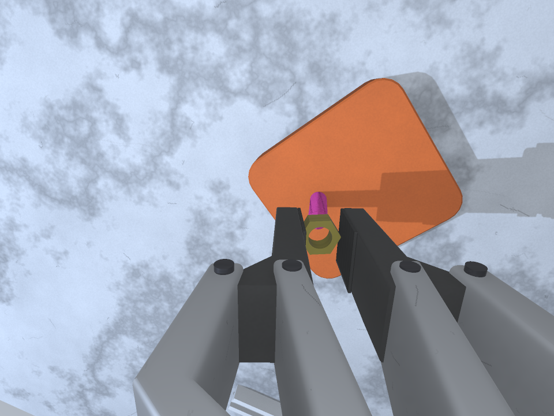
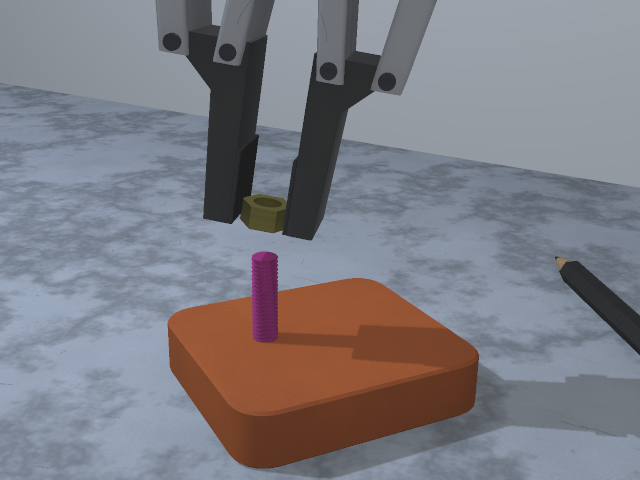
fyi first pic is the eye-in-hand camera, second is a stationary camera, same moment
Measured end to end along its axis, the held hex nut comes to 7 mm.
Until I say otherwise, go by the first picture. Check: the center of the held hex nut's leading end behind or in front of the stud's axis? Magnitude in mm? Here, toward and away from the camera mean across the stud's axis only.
in front, 0.1 mm
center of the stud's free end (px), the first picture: (317, 220)
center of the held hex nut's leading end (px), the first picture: (317, 230)
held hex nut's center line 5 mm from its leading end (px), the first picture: (319, 235)
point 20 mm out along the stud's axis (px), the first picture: (317, 242)
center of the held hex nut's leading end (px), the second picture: (264, 224)
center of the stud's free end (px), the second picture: (264, 255)
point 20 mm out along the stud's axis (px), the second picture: (264, 190)
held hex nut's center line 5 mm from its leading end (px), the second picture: (266, 208)
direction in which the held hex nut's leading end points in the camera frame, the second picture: [-0.16, 0.92, 0.35]
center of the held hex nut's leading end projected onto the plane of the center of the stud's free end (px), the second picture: (264, 255)
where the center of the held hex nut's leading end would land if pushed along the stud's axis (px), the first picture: (317, 220)
